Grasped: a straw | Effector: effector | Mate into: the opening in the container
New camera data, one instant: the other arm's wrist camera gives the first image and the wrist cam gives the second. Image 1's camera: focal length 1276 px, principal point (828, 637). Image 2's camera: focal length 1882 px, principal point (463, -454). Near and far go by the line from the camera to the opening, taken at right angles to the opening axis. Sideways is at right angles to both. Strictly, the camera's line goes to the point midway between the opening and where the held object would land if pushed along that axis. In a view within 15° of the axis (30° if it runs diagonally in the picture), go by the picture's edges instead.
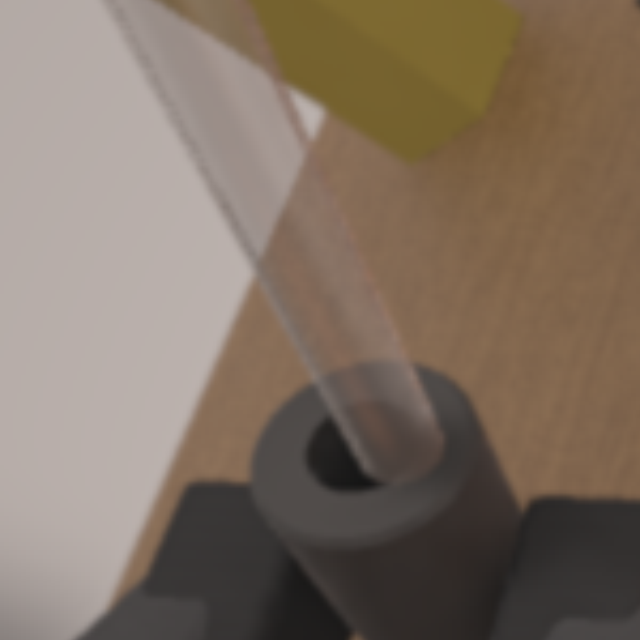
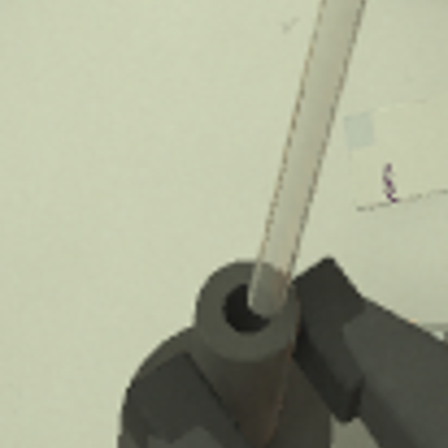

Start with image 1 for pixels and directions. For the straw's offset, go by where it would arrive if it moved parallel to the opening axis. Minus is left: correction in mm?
-2 mm
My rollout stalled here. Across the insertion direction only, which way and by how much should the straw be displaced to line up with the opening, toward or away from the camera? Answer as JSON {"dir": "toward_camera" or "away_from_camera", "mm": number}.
{"dir": "away_from_camera", "mm": 2}
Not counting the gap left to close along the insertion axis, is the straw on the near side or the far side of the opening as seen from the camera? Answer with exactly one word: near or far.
near
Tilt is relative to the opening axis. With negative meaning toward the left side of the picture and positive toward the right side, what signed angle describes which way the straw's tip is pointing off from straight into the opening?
-2°
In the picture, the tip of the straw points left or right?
left
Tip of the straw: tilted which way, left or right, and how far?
2° to the left
